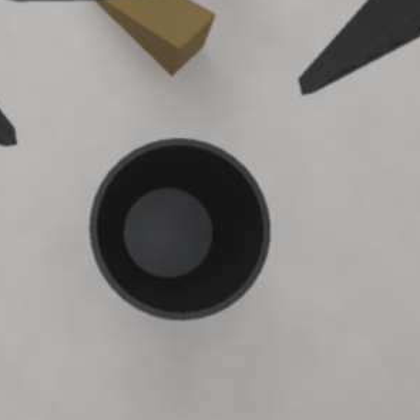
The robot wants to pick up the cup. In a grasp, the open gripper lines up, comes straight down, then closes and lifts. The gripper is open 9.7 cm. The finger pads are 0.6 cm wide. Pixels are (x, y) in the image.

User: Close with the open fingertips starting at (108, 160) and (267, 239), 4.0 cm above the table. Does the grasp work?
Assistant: Yes.
